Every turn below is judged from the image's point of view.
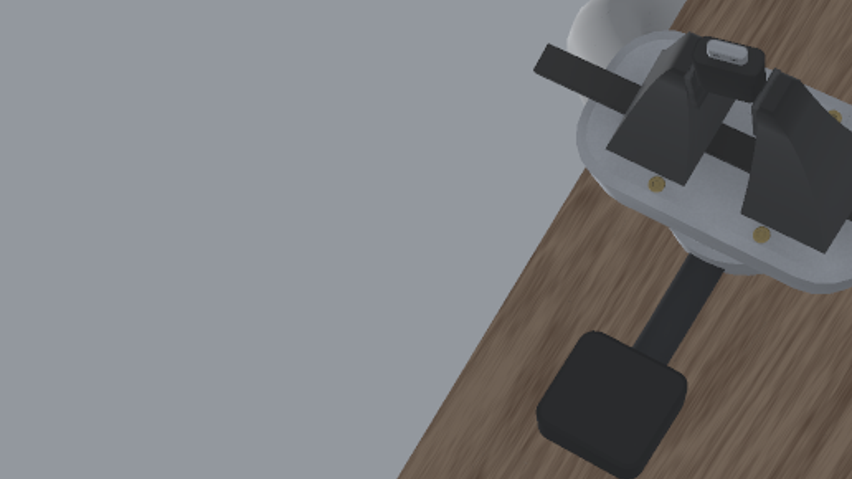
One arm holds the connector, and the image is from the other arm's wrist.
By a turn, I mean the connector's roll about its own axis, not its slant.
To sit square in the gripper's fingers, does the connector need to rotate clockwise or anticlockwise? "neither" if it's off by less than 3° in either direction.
Clockwise
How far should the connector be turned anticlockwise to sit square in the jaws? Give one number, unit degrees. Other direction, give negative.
-9
